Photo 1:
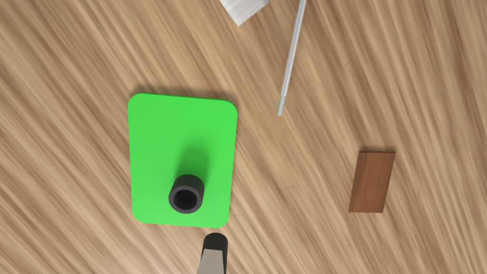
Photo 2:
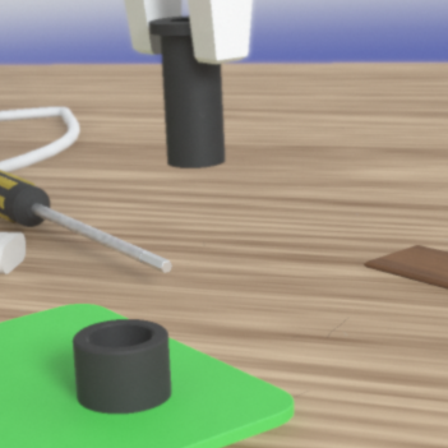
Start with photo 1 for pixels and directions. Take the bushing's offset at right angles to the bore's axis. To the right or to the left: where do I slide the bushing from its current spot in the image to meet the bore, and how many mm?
To the left, 18.3 mm

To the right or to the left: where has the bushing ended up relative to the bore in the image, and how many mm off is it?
To the right, 18.3 mm
